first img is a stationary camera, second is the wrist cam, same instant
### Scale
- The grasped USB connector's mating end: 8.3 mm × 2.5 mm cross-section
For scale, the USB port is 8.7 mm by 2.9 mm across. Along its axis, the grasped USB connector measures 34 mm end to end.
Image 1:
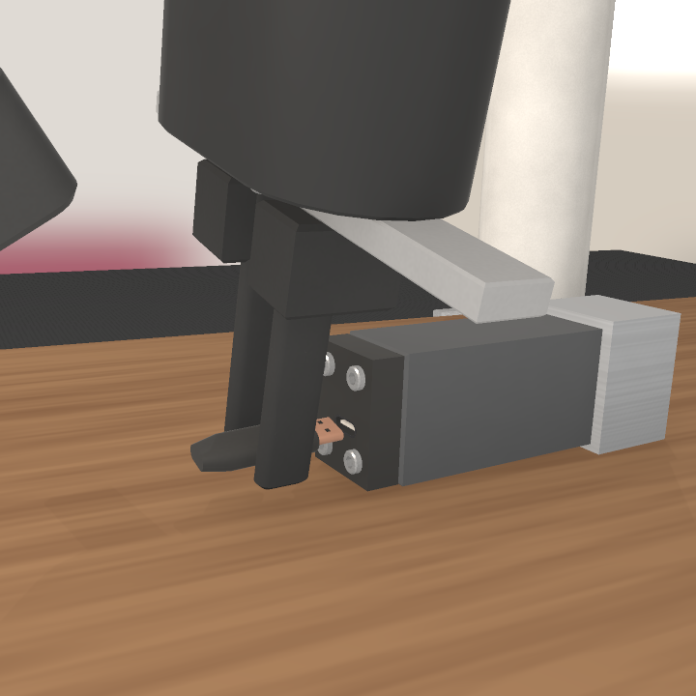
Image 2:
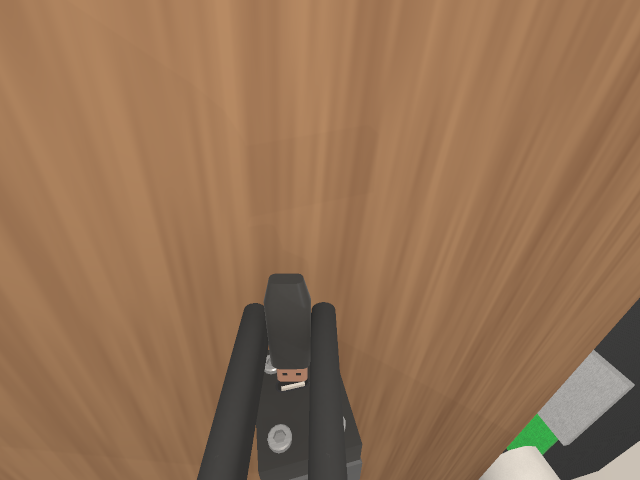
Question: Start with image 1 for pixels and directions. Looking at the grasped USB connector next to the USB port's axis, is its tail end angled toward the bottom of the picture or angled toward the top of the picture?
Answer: down
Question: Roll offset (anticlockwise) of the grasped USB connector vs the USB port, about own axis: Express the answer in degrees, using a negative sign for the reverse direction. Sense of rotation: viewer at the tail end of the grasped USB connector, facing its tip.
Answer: -13
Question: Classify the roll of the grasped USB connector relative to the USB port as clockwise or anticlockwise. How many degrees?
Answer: clockwise, 13°
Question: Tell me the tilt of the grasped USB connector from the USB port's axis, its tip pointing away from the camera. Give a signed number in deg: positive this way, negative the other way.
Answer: -3
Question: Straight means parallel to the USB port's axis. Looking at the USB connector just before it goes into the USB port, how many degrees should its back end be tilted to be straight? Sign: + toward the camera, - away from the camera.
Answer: +3°
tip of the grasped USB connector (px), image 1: [335, 428]
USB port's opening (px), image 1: [345, 426]
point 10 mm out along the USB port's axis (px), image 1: [308, 432]
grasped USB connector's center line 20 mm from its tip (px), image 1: [257, 444]
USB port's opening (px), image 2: [292, 383]
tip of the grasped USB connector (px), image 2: [292, 377]
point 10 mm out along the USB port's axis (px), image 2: [290, 362]
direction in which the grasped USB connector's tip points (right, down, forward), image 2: [-0.01, 0.86, 0.50]
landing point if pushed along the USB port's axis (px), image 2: [293, 382]
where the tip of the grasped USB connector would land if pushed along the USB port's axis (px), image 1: [344, 426]
